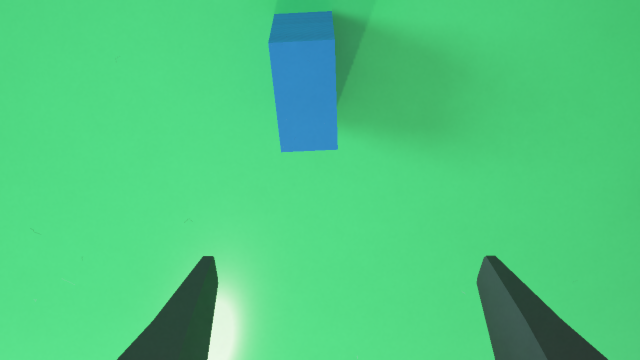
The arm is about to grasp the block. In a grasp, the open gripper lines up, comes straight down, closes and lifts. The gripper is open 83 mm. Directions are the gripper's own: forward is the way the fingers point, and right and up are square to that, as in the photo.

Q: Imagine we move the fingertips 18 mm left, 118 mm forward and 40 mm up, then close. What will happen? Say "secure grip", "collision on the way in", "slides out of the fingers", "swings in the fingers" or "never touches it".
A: secure grip

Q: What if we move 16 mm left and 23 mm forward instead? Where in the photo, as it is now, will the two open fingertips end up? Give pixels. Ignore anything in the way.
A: (180, 219) and (416, 219)
